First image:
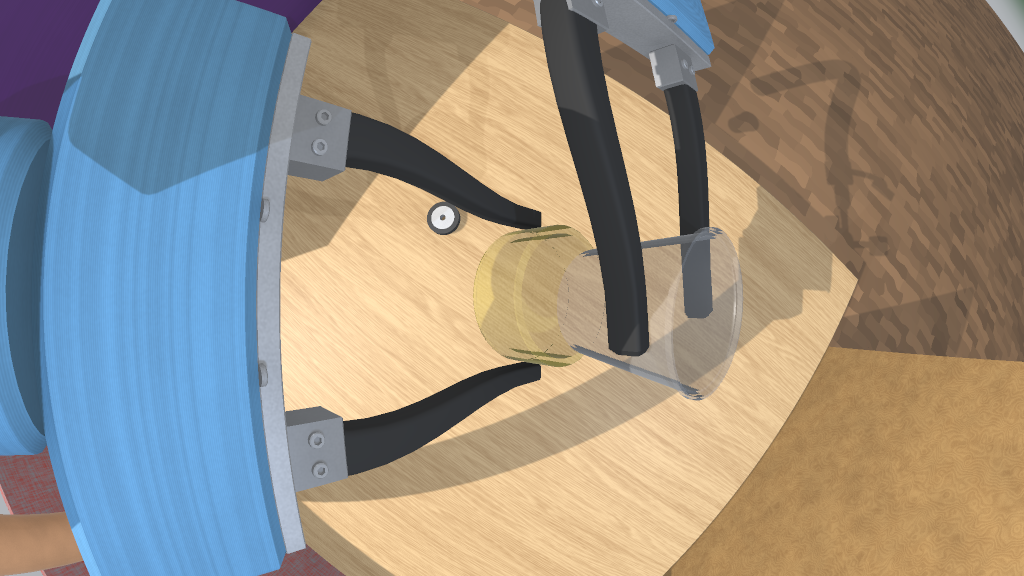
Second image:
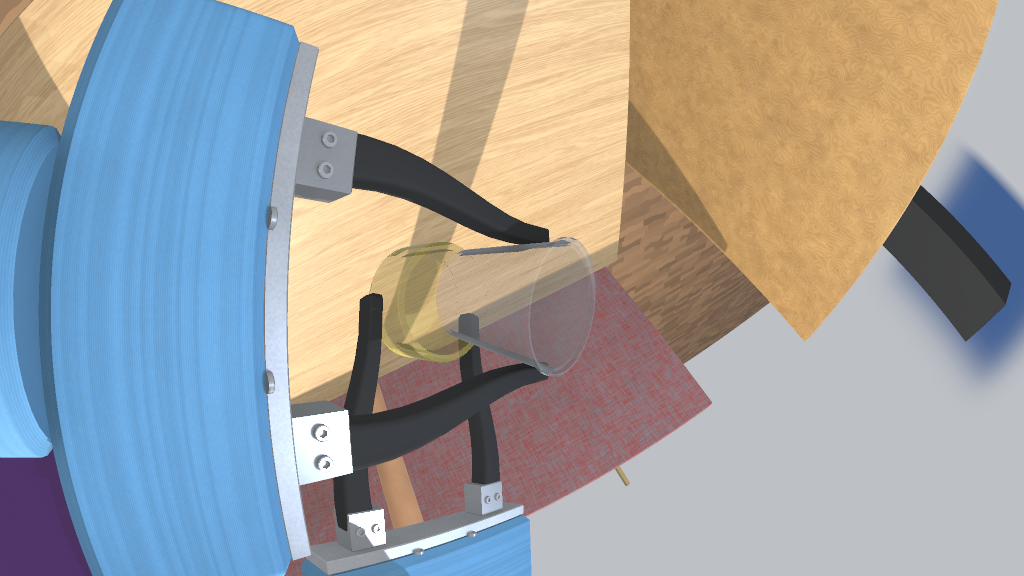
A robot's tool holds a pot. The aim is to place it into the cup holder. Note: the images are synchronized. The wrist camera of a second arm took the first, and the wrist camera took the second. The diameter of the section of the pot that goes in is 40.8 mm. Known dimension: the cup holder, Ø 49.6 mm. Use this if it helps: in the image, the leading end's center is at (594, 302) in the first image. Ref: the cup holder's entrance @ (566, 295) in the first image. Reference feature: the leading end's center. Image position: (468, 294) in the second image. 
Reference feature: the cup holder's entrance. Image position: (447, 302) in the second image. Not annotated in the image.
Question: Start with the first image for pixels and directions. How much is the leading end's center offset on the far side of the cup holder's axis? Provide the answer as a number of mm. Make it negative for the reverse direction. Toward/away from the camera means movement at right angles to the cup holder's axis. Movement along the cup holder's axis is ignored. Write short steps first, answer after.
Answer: The first image: leading end at (594, 302), cup holder at (566, 295)
The second image: leading end at (468, 294), cup holder at (447, 302)
Let g be the gap along the axis, d the offset away from the first image's camera, and s the offset downward in the first image
s ≈ 2.4 mm
In the first image it looks 11.1 mm out along the axis: 0.77 g + 0.63 d - 0.01 s = 11.1
In the second image it looks -3.6 mm across the axis (down is positive): -0.99 d + 0.16 s = -3.6
Solving: g = 11.2 mm, d = 4.0 mm
Answer: +4.0

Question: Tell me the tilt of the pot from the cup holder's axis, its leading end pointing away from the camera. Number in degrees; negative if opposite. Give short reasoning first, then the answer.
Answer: Leading end at (594, 302)
30 mm back along its center line: (660, 309)
If it were straight, that would be at (665, 303)
The difference has a component of 3.8 px closer to the camera
At about 1.24 px/mm, that's 3.8 / 1.24 = 3.1 mm
Its back end leans asin(3.1 / 30) = 6° that way, so its leading end points farther from the camera
Answer: +6

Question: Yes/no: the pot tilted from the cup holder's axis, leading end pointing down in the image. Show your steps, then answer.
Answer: Leading end at (594, 302)
30 mm back along its center line: (660, 309)
If it were straight, that would be at (665, 303)
The difference has a component of 6.1 px down in the image
At about 2.95 px/mm, that's 6.1 / 2.95 = 2.1 mm
Its back end leans asin(2.1 / 30) = 4° that way, so its leading end points up in the image
Answer: no
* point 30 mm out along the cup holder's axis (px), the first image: (632, 296)
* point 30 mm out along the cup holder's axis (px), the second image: (496, 302)
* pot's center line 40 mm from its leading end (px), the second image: (544, 304)
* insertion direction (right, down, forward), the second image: [-0.79, 0.02, 0.62]
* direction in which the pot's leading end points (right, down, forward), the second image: [-0.81, -0.09, 0.58]
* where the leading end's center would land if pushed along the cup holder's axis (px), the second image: (451, 294)
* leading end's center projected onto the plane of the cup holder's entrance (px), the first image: (572, 301)

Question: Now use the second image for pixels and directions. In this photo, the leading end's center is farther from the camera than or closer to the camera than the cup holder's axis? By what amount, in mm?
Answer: farther, 3.1 mm

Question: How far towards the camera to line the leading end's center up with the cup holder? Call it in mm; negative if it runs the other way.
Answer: +3.1
